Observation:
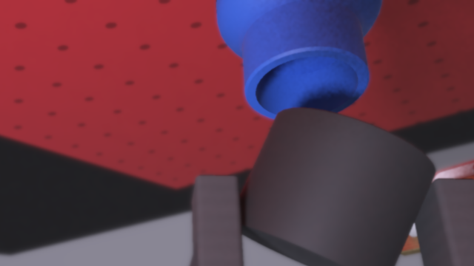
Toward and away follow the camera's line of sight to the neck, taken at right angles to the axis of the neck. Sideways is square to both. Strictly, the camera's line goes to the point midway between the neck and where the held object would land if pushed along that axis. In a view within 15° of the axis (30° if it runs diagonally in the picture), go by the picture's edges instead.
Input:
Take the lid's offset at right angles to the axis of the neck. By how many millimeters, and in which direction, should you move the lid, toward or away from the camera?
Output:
2.2 mm away from the camera

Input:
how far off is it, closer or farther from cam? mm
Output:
closer, 2.2 mm

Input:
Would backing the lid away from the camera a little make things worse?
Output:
No

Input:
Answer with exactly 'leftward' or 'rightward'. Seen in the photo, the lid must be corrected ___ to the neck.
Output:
leftward

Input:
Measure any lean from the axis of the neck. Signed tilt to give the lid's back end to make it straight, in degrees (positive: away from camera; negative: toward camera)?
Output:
-13°

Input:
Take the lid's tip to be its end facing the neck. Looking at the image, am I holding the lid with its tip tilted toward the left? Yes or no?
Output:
No

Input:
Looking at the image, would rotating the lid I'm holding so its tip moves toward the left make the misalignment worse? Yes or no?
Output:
No
